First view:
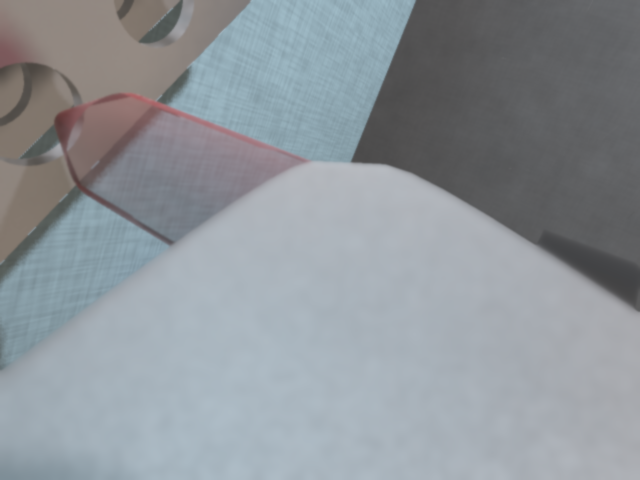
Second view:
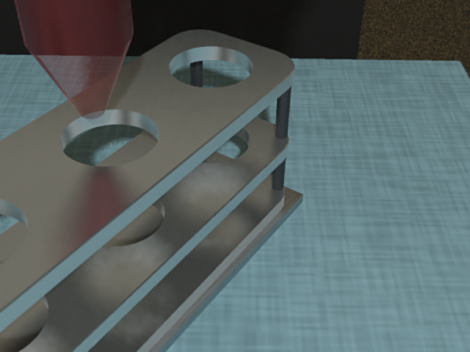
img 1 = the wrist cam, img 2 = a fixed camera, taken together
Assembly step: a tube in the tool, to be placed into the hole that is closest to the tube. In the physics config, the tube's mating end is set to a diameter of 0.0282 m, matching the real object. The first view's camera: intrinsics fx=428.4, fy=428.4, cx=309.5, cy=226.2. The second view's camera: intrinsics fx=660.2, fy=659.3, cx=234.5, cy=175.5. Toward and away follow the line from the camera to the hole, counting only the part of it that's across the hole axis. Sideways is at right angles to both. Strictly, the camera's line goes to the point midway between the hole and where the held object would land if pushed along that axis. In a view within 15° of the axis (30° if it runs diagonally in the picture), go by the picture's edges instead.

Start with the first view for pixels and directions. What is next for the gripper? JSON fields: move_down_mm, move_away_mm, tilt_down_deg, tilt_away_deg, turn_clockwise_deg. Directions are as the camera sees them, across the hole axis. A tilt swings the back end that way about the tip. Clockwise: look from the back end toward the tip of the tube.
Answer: {"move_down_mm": 3.6, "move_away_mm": -2.4, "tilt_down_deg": 3, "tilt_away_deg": 1, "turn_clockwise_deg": 0}
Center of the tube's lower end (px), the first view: [67, 122]
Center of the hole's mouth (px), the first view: [32, 116]
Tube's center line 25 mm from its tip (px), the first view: [122, 150]
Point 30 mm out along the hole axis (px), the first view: [93, 155]
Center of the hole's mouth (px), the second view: [109, 136]
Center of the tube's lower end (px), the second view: [92, 111]
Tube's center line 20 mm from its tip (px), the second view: [82, 51]
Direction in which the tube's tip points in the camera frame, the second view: [-0.01, 0.74, 0.67]
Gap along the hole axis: 10 mm
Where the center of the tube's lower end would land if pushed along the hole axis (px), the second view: [96, 140]
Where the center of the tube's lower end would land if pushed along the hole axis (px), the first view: [47, 110]
